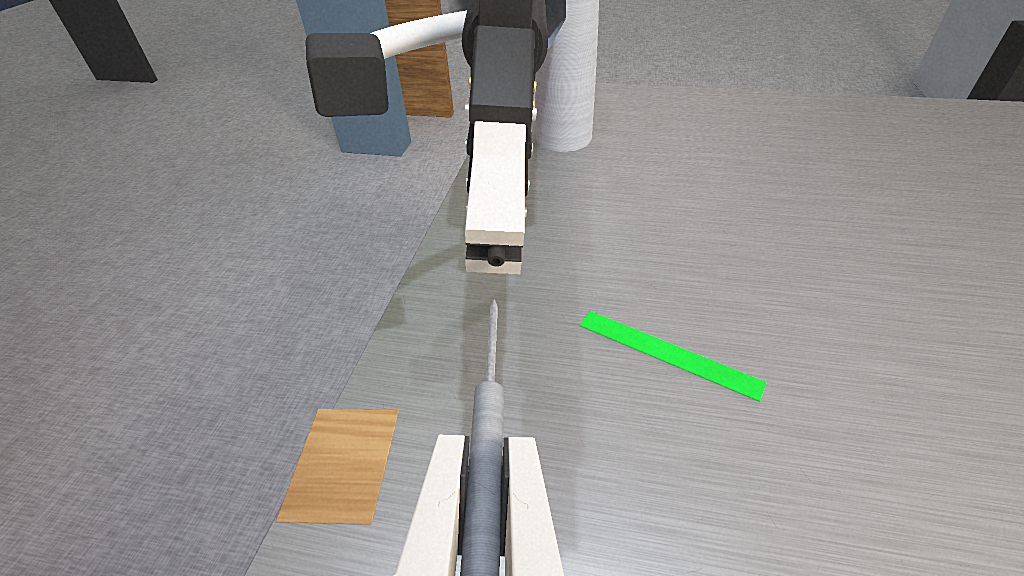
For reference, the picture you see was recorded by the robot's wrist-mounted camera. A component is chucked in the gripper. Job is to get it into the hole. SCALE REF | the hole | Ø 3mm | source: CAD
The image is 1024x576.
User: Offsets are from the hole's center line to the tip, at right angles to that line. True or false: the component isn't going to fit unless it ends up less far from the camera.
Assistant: True
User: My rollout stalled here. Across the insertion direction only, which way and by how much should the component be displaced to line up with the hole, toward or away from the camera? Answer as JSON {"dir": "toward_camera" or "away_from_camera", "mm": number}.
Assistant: {"dir": "toward_camera", "mm": 2.5}
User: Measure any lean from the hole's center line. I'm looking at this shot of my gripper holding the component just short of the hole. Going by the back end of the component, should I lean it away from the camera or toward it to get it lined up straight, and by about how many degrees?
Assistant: Away from the camera, 7°
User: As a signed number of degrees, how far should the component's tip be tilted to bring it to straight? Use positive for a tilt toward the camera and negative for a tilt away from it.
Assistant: +7°
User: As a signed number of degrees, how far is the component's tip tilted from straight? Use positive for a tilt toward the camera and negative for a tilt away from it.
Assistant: -7°
